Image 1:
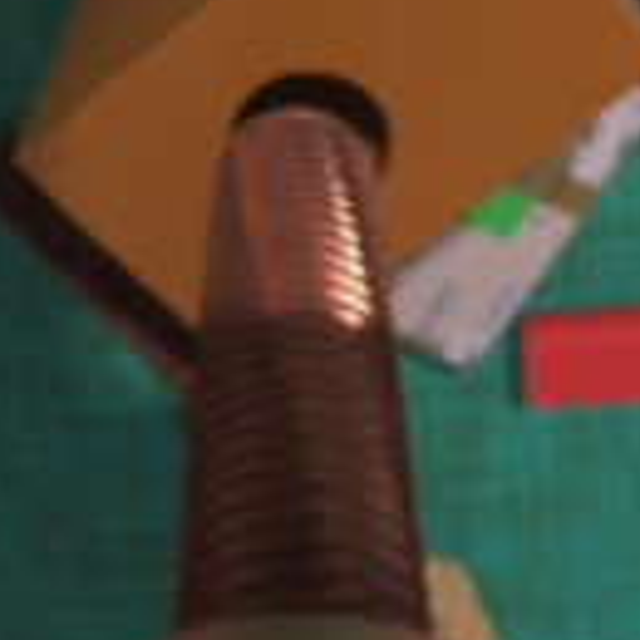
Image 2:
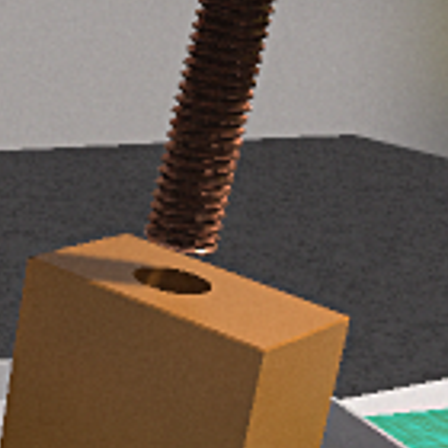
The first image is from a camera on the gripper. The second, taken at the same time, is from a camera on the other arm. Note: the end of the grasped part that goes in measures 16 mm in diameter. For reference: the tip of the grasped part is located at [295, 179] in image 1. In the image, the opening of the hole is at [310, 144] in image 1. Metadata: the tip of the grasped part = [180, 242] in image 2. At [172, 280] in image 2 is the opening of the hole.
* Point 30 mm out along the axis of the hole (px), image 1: [309, 312]
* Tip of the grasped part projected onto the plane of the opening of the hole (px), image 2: [173, 278]
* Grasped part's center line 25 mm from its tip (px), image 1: [296, 318]
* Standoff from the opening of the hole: 8 mm
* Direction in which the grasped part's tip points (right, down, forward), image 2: [-0.23, 0.93, 0.29]
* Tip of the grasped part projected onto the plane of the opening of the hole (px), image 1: [296, 140]
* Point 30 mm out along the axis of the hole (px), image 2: [198, 142]
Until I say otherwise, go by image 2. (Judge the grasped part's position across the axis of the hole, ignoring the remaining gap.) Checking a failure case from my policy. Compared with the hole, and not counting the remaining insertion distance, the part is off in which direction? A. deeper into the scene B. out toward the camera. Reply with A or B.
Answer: A
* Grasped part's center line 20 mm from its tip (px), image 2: [201, 150]
